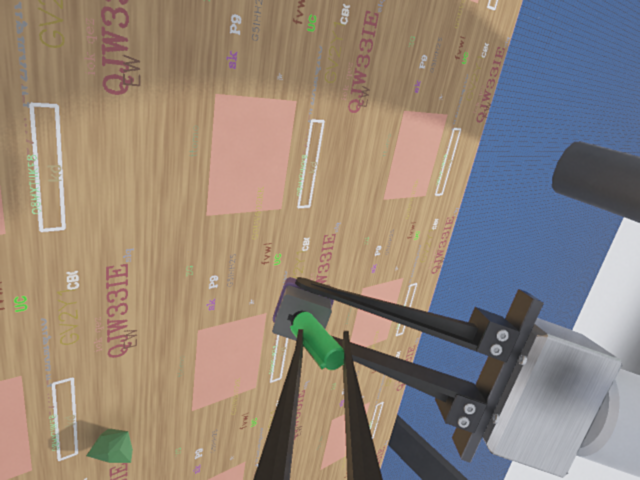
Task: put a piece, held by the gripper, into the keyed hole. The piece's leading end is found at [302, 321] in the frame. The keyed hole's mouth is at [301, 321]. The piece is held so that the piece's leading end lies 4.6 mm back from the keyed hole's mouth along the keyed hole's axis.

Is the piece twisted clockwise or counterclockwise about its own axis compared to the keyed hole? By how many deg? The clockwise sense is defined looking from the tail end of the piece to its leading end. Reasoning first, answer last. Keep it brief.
Across its leading end, its midline runs from [293, 326] to [312, 316]
Matched to the keyed hole, that would run from [293, 319] to [312, 322]
So it's rolled about 40° counterclockwise
So: 40 degrees counterclockwise
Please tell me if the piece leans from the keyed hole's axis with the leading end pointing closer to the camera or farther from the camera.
closer
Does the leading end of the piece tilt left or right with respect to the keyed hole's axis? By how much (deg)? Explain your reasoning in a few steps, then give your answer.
Leading end at [302, 321]
30 mm back along its center line: [330, 354]
If it were straight, that would be at [300, 347]
The difference has a component of 31.1 px right
At about 2.41 px/mm, that's 31.1 / 2.41 = 12.9 mm
Its tail end leans asin(12.9 / 30) = 25° that way, so its leading end points left
So: 25 degrees left
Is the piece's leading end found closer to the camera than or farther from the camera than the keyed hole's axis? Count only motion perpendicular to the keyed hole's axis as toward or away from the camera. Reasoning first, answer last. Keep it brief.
Leading end at [302, 321], keyed hole at [301, 321]
Gap along the axis ≈ 4.6 mm
Pushed straight in, it lands at [303, 318]
Its miss has a component of 3.4 px closer to the camera
Scale that way ≈ 1.96 px/mm
Offset = 3.4 / 1.96 = 1.7 mm
So: closer
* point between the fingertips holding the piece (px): [323, 338]
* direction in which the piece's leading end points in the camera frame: [-0.42, -0.30, 0.85]
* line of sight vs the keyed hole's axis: 20 degrees
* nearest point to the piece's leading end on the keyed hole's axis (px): [301, 324]
